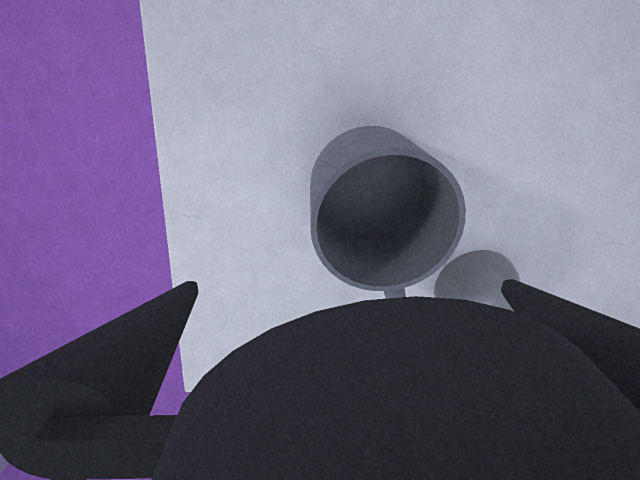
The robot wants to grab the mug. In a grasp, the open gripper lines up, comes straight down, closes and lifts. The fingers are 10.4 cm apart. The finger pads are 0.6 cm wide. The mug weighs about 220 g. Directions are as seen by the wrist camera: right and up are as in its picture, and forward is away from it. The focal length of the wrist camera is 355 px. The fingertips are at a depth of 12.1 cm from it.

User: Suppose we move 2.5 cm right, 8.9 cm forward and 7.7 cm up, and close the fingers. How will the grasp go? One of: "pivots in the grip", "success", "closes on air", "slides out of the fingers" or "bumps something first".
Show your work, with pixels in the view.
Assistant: Open fingertips: (292, 136) and (467, 137)
Their height above the table: 4.4 cm
Way in: clear.
The fingers overlap it by 3.3 cm from their tips.
They meet a corner or a slope.
That's too steep for friction to hold.
Answer: slides out of the fingers

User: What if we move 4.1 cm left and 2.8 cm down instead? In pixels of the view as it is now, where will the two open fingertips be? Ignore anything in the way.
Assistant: (77, 369) and (384, 365)

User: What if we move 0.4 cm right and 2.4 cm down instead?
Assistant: (210, 358) and (514, 355)

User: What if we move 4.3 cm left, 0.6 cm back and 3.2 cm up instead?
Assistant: (56, 191) and (378, 191)

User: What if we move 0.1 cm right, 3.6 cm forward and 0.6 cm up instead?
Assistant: (228, 263) and (463, 262)
